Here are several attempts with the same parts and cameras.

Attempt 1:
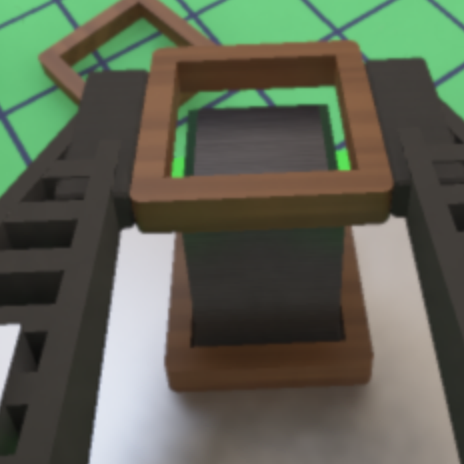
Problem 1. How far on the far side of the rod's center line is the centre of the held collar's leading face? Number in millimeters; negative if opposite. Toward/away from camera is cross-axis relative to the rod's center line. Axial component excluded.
0.0
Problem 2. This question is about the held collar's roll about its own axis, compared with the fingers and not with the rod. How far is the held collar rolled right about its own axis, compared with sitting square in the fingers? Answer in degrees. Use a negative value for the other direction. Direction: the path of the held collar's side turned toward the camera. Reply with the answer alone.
0
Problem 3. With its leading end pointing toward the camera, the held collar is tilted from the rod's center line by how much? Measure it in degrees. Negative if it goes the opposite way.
0
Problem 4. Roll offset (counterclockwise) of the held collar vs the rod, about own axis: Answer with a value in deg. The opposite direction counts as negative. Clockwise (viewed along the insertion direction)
0
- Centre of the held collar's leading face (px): [259, 143]
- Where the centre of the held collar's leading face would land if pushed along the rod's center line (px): [259, 147]
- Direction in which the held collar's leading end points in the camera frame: [0.04, 0.81, 0.59]

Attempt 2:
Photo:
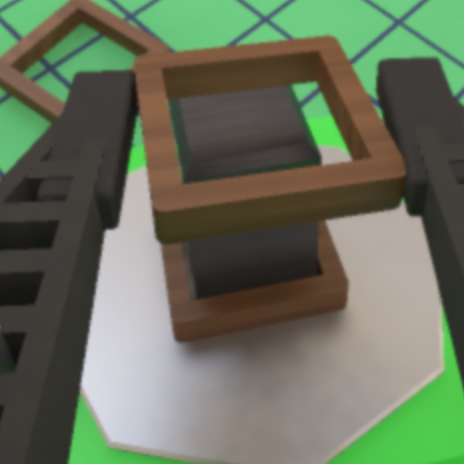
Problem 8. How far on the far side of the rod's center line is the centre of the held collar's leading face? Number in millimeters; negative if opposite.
-17.1
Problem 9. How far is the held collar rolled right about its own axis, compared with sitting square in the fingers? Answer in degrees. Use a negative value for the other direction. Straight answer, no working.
+11
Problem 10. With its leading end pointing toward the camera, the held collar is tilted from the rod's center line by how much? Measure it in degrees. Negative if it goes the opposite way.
0
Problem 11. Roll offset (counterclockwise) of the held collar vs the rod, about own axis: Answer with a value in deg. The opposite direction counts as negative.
0
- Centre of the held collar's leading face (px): [257, 142]
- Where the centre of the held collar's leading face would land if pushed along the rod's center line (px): [258, 179]
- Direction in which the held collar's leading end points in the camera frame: [-0.02, 0.81, 0.58]

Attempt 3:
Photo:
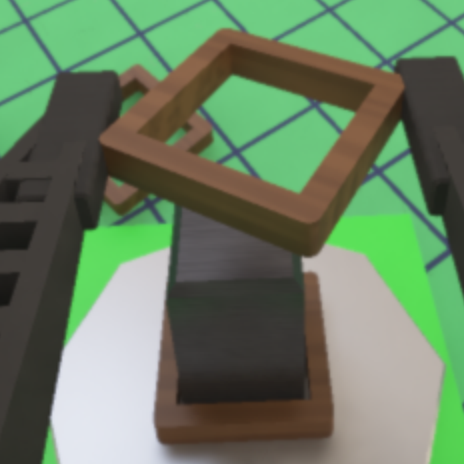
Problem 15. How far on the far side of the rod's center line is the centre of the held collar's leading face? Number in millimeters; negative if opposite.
-6.5
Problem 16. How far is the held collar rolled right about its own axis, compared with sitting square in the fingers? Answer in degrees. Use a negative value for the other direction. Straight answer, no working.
-31
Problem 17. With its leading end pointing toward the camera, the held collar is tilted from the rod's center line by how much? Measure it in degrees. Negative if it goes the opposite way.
0
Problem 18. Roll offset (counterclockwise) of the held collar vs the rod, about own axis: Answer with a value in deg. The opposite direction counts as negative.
-31
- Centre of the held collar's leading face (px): [261, 141]
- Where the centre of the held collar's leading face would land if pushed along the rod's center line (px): [266, 259]
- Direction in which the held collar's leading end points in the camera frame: [0.04, 0.83, 0.56]

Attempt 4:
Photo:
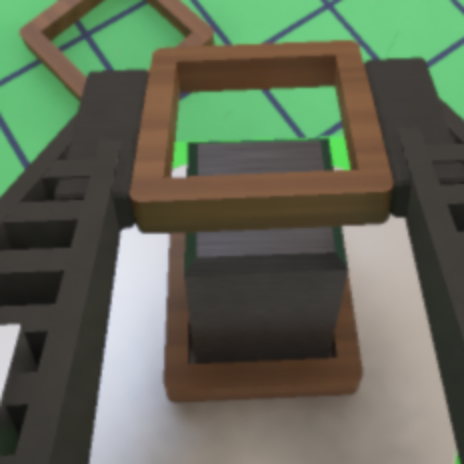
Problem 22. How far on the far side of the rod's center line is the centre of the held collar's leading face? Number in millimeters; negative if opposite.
+6.2
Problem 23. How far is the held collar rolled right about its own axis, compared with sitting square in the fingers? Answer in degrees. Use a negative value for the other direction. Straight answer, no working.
0
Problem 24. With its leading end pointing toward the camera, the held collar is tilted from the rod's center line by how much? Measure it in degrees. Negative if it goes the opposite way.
+10
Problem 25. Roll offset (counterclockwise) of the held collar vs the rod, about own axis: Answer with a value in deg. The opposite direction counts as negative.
-1
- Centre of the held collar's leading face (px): [259, 143]
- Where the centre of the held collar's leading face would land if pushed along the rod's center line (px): [259, 163]
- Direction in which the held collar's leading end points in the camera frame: [0.04, 0.81, 0.59]

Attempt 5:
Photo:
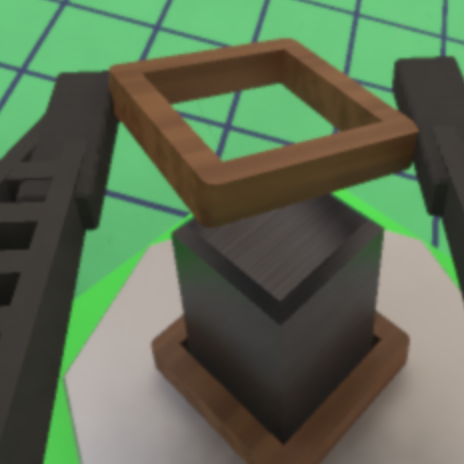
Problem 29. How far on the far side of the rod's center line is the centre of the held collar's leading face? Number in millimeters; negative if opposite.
+6.4
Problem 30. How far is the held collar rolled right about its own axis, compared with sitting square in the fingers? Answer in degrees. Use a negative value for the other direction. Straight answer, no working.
+30
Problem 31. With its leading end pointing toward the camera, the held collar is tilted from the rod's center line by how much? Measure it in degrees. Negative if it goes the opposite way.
+11
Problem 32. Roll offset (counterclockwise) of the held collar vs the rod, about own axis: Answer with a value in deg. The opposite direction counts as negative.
-15
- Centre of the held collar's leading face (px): [254, 135]
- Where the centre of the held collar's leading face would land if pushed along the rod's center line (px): [257, 193]
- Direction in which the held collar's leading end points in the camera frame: [-0.09, 0.90, 0.42]

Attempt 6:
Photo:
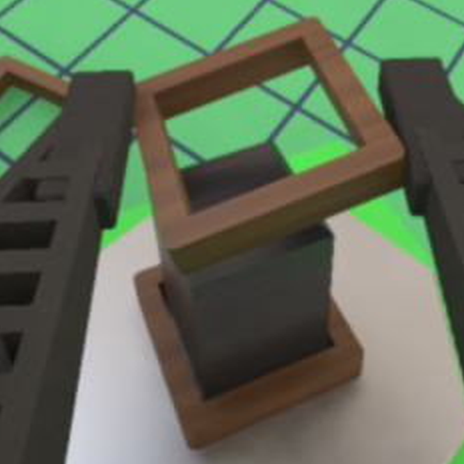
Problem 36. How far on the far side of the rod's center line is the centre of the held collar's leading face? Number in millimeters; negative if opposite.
+1.4
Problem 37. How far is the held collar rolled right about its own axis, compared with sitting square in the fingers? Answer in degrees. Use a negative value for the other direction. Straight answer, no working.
+16
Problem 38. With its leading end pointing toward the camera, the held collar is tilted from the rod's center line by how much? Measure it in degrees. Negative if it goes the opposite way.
-4
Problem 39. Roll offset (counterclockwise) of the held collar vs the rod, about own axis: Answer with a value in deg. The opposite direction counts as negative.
-6
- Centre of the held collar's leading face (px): [260, 145]
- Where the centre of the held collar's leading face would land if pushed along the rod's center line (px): [261, 191]
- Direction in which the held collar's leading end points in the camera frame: [0.22, 0.72, 0.65]

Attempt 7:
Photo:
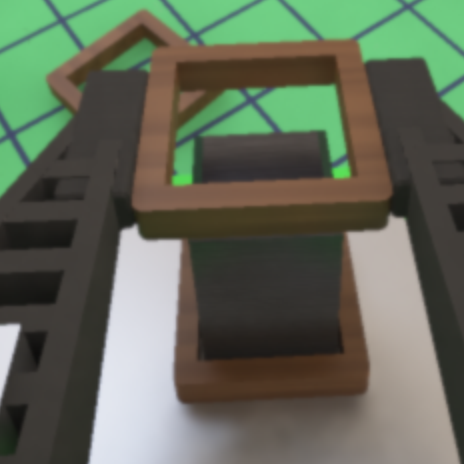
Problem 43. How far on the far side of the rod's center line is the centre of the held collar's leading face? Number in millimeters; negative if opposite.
-2.6
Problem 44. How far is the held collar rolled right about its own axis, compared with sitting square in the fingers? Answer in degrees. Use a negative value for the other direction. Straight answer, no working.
0
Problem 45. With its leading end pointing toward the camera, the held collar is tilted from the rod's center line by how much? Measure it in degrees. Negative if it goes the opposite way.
-3
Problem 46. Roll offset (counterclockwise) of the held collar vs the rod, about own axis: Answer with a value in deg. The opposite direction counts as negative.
-1
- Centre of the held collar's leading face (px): [259, 144]
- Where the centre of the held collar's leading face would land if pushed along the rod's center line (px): [261, 184]
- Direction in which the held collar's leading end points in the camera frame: [0.04, 0.78, 0.63]

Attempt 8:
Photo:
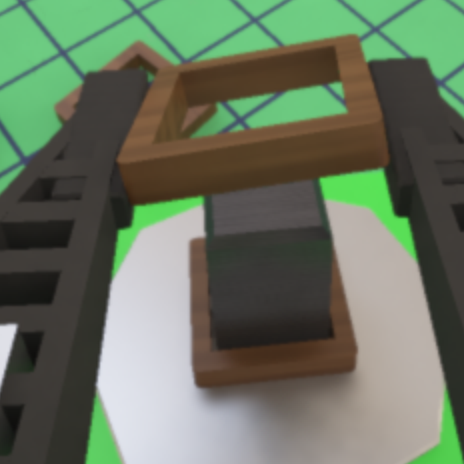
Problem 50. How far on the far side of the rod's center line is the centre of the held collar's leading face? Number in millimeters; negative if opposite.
-18.4
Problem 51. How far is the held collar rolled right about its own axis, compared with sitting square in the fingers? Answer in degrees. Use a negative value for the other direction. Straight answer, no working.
-3
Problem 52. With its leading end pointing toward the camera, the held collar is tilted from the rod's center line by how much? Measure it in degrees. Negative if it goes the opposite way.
+16
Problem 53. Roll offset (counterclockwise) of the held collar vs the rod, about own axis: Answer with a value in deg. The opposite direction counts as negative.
-6
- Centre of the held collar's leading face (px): [261, 129]
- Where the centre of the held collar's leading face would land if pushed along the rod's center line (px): [266, 263]
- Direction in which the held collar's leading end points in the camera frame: [0.20, 0.92, 0.33]
